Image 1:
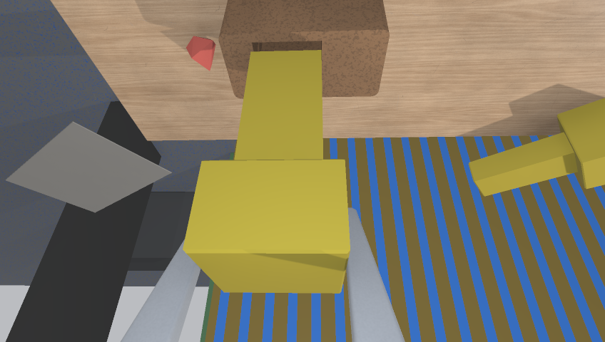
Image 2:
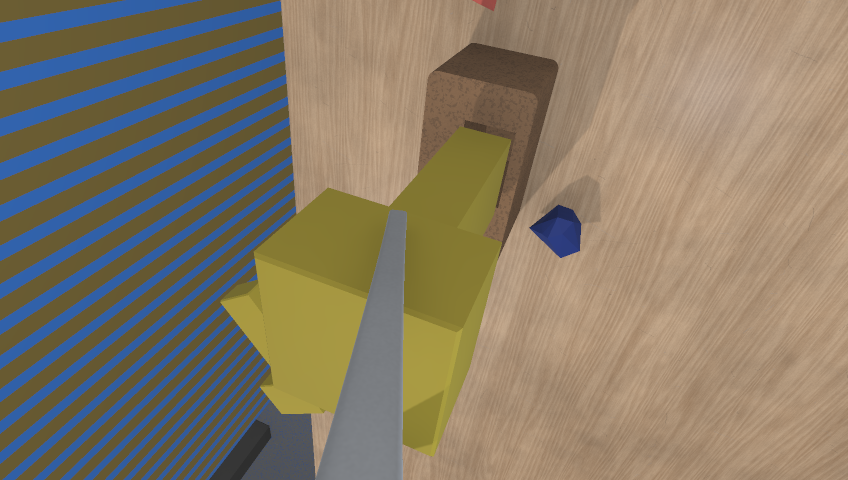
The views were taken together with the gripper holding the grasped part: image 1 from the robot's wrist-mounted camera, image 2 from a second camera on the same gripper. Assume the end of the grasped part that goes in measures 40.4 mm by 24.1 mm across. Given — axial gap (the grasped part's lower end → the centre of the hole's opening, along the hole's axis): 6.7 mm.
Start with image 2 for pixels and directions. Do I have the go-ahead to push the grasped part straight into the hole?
Yes. It's lined up and straight, so guide it straight in.

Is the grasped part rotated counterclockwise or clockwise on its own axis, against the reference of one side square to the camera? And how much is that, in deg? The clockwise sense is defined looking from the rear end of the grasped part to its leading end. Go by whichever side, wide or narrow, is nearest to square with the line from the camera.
20° counterclockwise
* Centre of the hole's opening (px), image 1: (288, 59)
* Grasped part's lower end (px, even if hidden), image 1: (287, 66)
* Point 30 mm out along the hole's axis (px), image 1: (286, 94)
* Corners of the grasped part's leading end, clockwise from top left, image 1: (253, 52), (319, 50), (319, 79), (258, 80)
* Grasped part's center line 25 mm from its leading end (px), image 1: (285, 96)
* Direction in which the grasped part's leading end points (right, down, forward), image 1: [0.02, -0.84, 0.54]
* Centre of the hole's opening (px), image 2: (482, 165)
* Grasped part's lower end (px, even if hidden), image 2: (478, 171)
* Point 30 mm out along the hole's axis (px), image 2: (463, 194)
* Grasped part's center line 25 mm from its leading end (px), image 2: (462, 195)
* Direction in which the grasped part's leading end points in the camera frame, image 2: [0.37, -0.54, 0.76]
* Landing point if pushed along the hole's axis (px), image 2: (482, 165)
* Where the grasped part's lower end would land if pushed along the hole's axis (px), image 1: (288, 58)
